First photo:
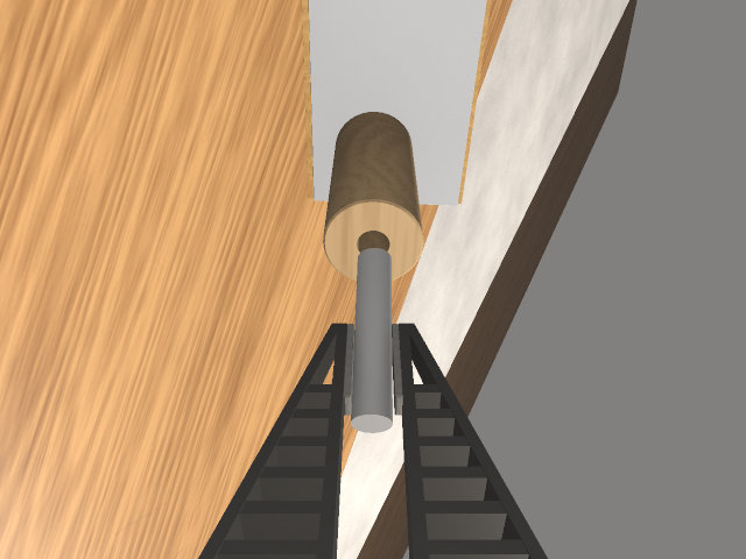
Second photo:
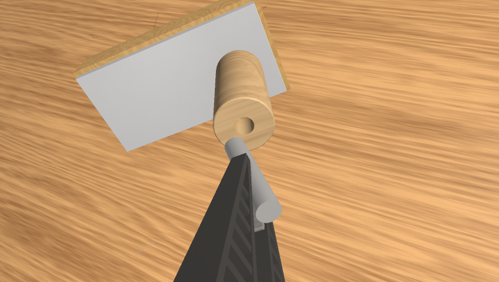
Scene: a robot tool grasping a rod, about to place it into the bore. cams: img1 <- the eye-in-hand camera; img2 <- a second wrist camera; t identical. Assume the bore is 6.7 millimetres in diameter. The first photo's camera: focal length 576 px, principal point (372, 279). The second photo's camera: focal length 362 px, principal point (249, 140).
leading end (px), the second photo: (234, 146)
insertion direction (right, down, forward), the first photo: [0.00, -0.60, 0.80]
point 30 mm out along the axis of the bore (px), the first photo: (372, 346)
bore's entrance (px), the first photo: (373, 244)
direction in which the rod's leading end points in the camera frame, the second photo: [-0.27, -0.44, 0.85]
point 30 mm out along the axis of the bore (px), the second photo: (249, 183)
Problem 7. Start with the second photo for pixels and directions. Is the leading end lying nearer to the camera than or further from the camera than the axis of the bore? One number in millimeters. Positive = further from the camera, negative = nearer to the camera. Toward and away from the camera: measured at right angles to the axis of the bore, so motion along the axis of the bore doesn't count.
1.0
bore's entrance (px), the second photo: (244, 125)
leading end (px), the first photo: (374, 259)
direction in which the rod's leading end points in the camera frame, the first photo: [0.02, -0.77, 0.64]
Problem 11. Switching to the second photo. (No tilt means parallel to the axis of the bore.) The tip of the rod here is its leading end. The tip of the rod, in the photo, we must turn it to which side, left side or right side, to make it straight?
right
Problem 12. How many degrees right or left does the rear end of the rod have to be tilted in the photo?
13° left.
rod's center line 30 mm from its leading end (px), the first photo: (371, 406)
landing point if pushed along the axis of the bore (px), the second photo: (233, 129)
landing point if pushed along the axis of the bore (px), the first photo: (374, 229)
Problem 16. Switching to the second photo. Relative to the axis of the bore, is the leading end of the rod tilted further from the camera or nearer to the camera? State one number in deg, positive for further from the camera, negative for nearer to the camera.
4
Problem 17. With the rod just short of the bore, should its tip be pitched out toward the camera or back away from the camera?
Out toward the camera
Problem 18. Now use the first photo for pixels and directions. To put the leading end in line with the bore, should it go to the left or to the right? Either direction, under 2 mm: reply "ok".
ok
